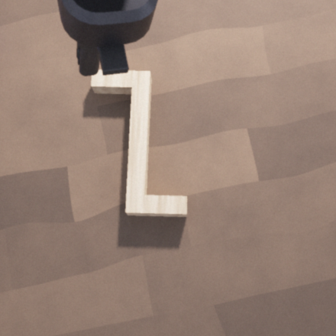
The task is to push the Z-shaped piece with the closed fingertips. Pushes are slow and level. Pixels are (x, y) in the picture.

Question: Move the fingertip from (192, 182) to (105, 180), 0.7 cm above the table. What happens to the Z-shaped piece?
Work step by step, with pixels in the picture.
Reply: In the picture, it goes mostly left.
The center of mass is at (139, 142).
The push's line passes below the center of mass.
Pushing left, below the center of mass, turns it clockwise.
Answer: It slides, and turns clockwise by about 30° (seen from above).
